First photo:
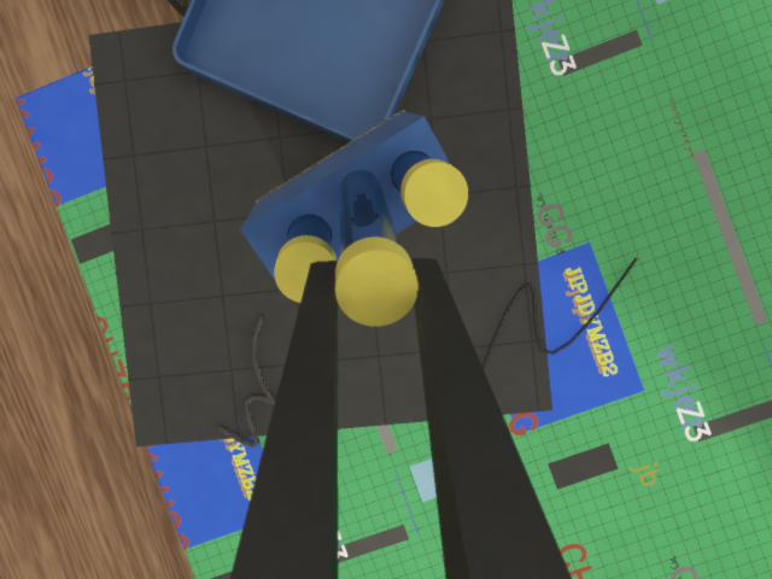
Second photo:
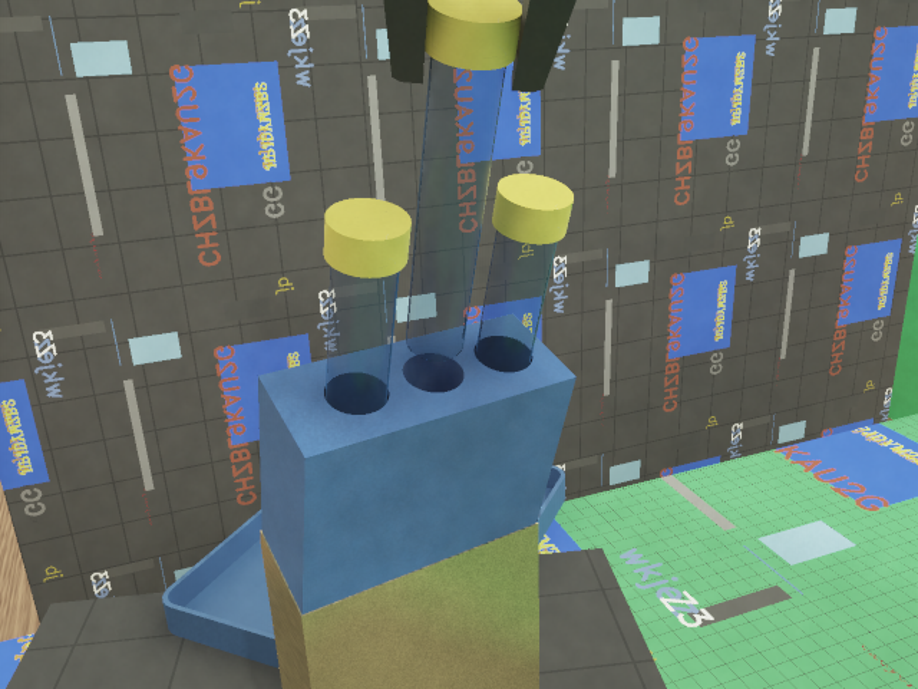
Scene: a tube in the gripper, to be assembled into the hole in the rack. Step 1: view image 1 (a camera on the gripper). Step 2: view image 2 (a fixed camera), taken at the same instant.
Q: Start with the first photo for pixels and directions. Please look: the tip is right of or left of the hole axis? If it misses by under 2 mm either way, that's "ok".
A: ok

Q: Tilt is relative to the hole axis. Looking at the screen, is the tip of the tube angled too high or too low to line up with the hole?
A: Too high

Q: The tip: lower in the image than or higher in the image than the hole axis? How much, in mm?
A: Higher, 6.2 mm

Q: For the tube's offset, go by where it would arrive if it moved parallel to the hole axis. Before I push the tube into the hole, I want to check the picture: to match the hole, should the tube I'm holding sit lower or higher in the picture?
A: lower
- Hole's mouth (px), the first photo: (361, 204)
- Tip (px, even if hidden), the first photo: (360, 191)
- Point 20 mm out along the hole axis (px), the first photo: (364, 214)
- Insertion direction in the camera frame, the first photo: [-0.09, -0.30, 0.95]
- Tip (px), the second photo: (434, 343)
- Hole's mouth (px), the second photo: (433, 372)
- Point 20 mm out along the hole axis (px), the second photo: (441, 314)
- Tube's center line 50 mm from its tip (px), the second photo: (452, 191)
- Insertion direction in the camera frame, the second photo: [-0.12, 0.79, 0.60]
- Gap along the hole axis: 5.5 mm
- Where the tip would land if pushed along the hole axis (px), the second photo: (432, 358)
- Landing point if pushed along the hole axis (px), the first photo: (359, 188)

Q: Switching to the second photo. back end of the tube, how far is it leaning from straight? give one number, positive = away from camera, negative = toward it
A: -5.5°

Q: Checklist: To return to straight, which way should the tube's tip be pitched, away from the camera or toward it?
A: The tip should be pitched 5.5° toward the camera.
